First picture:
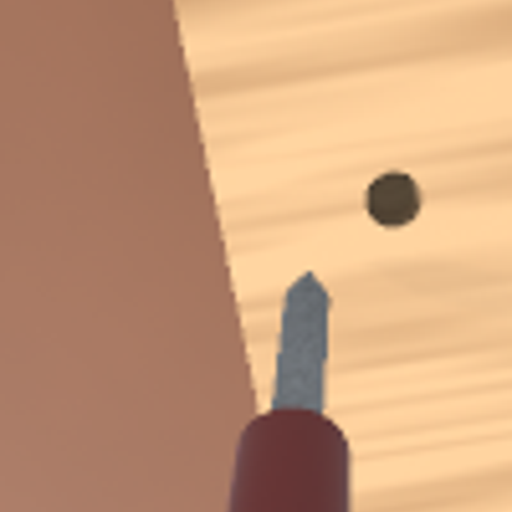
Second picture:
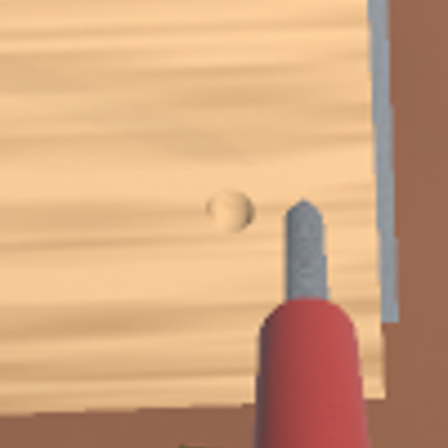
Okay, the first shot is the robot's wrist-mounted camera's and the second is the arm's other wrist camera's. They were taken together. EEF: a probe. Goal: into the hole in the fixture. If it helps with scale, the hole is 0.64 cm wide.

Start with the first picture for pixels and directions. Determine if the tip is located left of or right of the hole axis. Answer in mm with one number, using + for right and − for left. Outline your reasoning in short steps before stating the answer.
Tip at (309, 274), hole at (394, 200)
Gap along the axis ≈ 7.3 mm
Pushed straight in, it lands at (308, 252)
Its miss has a component of 90.7 px left
Scale that way ≈ 8.86 px/mm
Offset = 90.7 / 8.86 = 10.2 mm
So: -10.2
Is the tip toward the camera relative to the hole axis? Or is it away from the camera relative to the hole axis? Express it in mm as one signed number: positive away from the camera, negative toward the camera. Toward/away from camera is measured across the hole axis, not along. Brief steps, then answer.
The first picture: tip at (309, 274), hole at (394, 200)
The second picture: tip at (303, 200), hole at (230, 211)
Let g be the gap along the axis, d the offset away from the first picture's camera, and s the offset to the right in the first picture
s ≈ -10.2 mm
In the first picture it looks 5.6 mm out along the axis: 0.29 g + 0.95 d + 0.11 s = 5.6
In the second picture it looks -3.4 mm out along the axis: 0.43 g - 0.87 d + 0.23 s = -3.4
Solving: g = 7.3 mm, d = 4.8 mm
So: 4.8
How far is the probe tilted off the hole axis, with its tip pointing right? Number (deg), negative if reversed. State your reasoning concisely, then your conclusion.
Tip at (309, 274)
30 mm back along its center line: (297, 408)
If it were straight, that would be at (311, 388)
The difference has a component of 16.7 px left
At about 11.1 px/mm, that's 16.7 / 11.1 = 1.5 mm
Its tail end leans asin(1.5 / 30) = 3° that way, so its tip points right
So: 3
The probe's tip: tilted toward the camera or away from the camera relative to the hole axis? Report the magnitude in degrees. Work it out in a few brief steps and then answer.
Tip at (309, 274)
30 mm back along its center line: (297, 408)
If it were straight, that would be at (311, 388)
The difference has a component of 17.9 px away from the camera
At about 10.14 px/mm, that's 17.9 / 10.14 = 1.8 mm
Its tail end leans asin(1.8 / 30) = 3° that way, so its tip points toward the camera
So: Toward, 3°
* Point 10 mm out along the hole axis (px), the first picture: (400, 228)
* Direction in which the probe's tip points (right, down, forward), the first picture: [0.00, -0.57, 0.82]
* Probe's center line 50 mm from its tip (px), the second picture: (309, 400)
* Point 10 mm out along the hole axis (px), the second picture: (223, 244)
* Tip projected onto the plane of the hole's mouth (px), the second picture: (305, 178)
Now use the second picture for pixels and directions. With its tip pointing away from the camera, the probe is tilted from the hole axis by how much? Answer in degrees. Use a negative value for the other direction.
4
